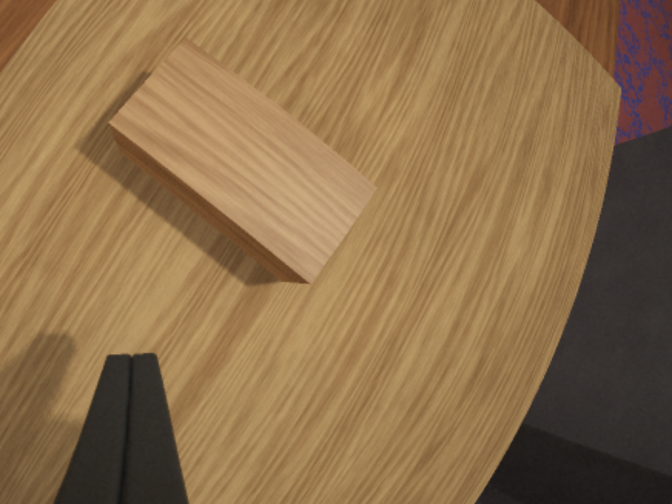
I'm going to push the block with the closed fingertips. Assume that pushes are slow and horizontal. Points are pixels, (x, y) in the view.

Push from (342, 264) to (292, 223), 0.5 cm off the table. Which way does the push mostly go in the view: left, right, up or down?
left

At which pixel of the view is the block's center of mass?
(238, 167)

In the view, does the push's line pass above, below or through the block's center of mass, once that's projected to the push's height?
Through it

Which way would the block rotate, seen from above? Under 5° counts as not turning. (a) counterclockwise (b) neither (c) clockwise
b
